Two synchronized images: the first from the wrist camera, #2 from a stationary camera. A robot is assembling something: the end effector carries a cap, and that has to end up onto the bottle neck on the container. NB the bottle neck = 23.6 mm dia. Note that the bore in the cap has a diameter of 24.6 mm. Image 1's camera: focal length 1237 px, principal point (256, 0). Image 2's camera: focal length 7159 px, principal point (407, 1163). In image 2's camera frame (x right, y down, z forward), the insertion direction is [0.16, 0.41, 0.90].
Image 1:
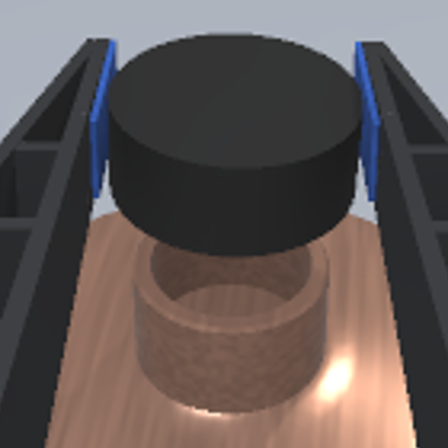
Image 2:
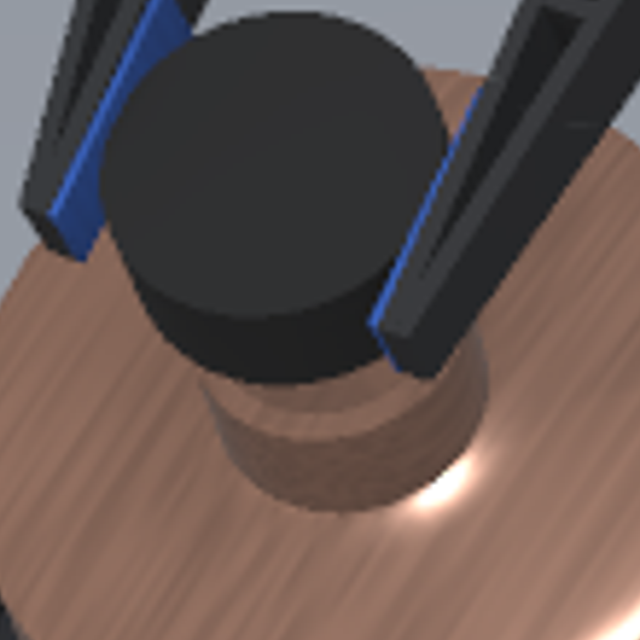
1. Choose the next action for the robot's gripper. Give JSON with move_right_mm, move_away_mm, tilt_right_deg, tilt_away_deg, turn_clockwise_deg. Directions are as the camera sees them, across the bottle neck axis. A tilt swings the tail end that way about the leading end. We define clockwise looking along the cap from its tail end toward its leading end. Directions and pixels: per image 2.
{"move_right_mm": 0.0, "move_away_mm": -0.2, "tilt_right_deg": 2, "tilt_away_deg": 0, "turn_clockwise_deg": 0}
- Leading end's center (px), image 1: (232, 180)
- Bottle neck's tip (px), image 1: (231, 260)
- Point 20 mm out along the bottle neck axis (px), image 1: (232, 121)
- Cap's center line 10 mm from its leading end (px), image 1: (235, 106)
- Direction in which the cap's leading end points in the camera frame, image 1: [-0.04, 0.89, 0.45]
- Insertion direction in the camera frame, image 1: [-0.02, 0.88, 0.48]
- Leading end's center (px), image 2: (300, 235)
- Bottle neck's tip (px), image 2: (325, 312)
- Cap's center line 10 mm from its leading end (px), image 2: (275, 172)
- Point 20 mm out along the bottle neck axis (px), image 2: (283, 184)
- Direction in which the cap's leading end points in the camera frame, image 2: [0.19, 0.39, 0.90]
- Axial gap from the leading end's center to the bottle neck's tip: 11.9 mm
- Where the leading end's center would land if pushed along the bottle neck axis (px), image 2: (325, 311)
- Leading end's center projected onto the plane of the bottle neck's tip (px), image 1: (232, 261)
